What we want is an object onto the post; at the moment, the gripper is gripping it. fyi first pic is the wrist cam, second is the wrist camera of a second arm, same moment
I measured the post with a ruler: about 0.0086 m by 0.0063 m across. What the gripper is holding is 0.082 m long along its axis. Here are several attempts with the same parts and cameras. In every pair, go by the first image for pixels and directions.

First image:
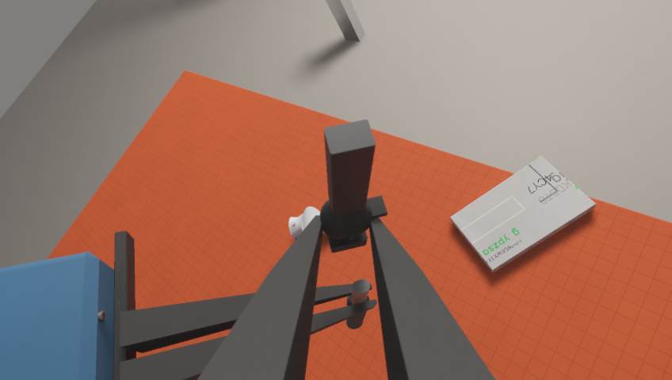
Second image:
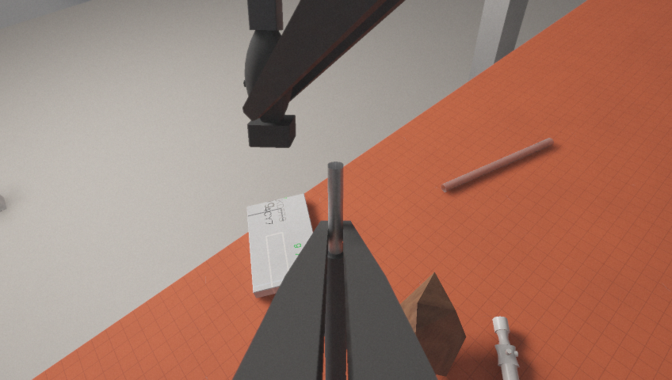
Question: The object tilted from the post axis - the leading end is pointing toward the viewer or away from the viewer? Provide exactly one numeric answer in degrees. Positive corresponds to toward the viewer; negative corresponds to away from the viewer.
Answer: -0.7

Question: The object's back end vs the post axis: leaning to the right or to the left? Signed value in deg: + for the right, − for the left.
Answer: 0.8

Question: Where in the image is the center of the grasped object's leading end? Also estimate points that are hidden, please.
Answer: (345, 234)

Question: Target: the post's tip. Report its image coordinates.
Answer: (361, 286)

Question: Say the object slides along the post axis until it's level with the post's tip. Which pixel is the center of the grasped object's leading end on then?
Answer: (345, 241)

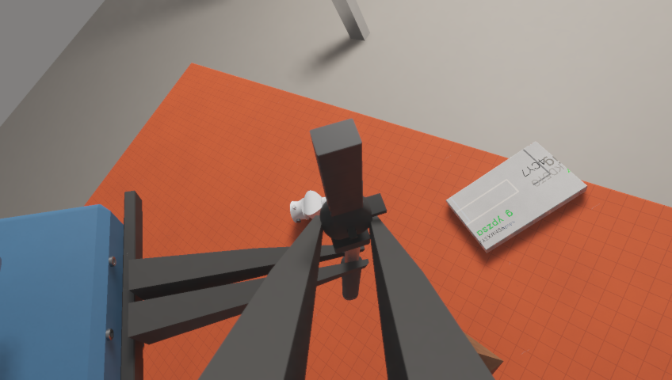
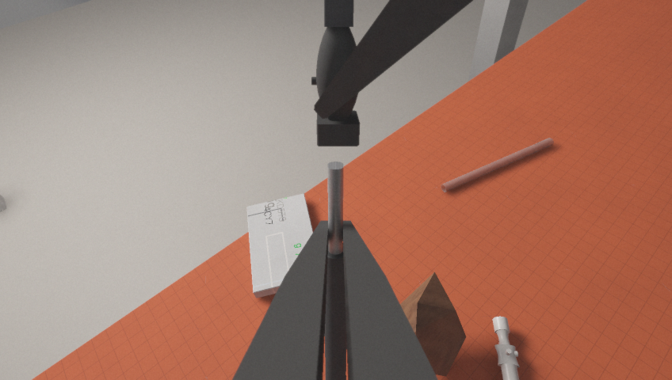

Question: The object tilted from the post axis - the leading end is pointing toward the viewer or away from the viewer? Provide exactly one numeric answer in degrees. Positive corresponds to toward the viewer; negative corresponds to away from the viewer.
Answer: -1.1

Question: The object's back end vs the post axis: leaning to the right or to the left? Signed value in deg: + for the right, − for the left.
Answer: -2.8

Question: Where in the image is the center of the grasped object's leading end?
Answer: (348, 234)

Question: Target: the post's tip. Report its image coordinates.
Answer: (352, 240)

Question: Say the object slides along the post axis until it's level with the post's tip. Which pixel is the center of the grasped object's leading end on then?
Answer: (348, 242)

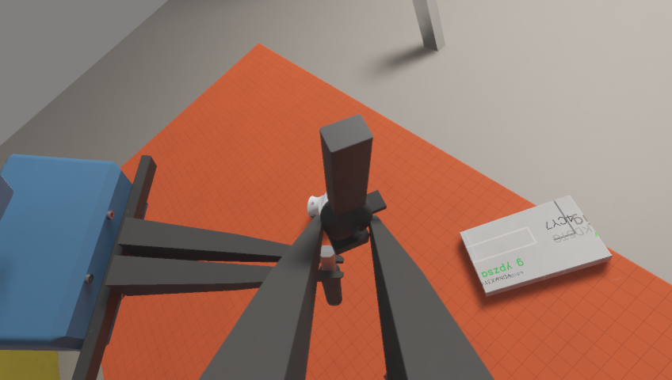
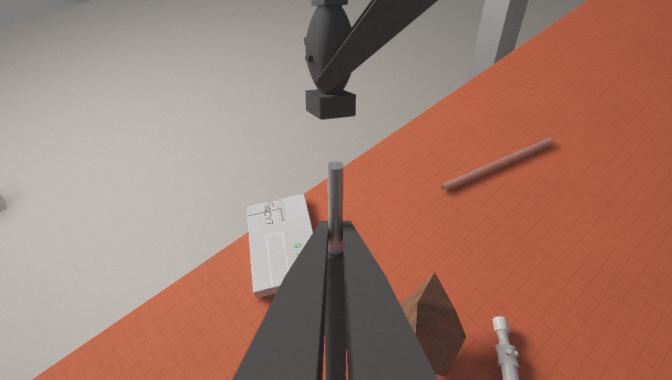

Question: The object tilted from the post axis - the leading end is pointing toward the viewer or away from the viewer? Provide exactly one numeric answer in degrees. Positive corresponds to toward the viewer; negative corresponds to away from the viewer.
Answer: 0.0

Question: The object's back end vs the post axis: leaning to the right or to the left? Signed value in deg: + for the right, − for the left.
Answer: 0.0

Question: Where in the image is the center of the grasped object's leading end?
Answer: (346, 235)

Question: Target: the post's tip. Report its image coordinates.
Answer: (326, 251)

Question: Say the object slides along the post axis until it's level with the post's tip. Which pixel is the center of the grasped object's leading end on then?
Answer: (346, 247)

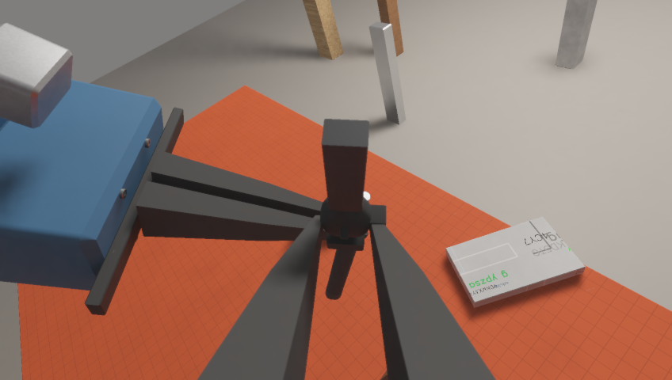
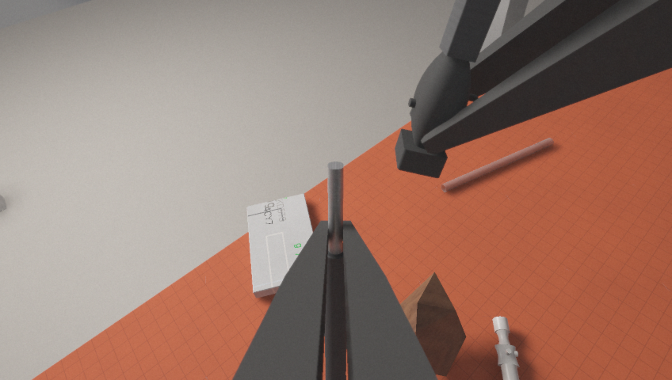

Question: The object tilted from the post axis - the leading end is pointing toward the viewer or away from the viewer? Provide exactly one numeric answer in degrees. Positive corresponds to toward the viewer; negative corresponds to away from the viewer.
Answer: -13.4

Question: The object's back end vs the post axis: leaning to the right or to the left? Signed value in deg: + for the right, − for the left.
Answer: -5.3

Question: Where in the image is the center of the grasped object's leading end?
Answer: (346, 235)

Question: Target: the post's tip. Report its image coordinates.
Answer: (362, 195)

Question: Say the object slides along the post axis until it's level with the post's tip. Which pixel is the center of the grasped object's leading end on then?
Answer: (344, 240)

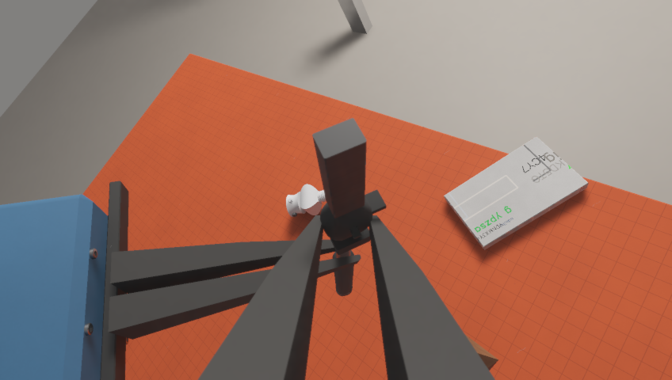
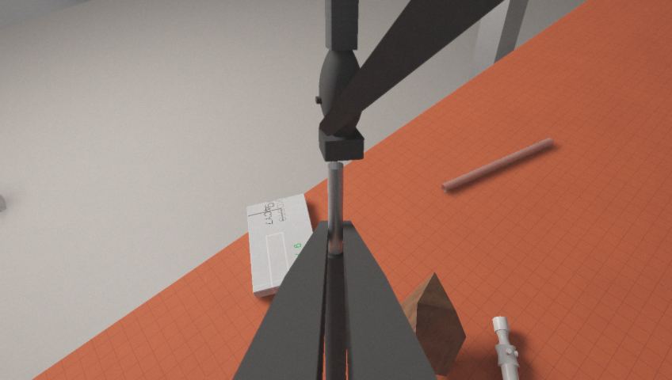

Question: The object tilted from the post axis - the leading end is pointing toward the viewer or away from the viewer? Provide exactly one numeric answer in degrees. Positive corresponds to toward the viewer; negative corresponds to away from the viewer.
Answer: -0.5

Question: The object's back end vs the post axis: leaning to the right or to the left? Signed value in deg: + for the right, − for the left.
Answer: -2.1

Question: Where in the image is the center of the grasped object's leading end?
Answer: (348, 234)

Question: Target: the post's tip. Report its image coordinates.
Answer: (343, 235)

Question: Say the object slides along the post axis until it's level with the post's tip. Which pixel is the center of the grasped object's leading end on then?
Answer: (347, 237)

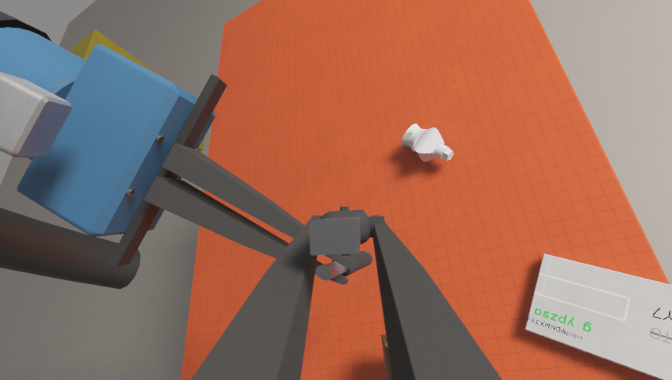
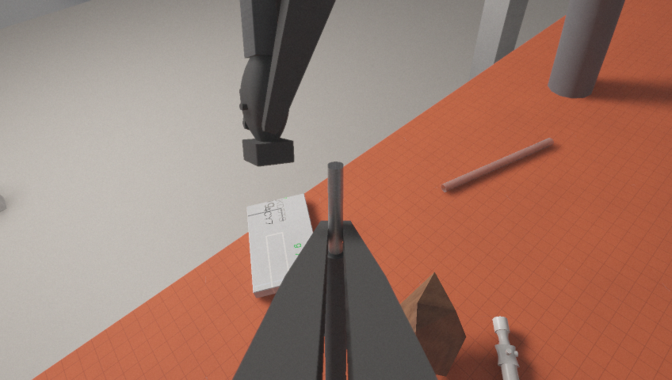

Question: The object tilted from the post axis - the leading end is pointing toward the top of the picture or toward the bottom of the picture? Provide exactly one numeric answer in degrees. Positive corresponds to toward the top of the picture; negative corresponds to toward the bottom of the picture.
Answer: 4.1

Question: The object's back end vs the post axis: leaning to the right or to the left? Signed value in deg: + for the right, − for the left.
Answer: 9.1

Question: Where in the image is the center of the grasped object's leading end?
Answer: (347, 225)

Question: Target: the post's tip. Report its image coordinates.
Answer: (323, 272)

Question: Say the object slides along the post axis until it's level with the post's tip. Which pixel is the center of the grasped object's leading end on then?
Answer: (348, 225)
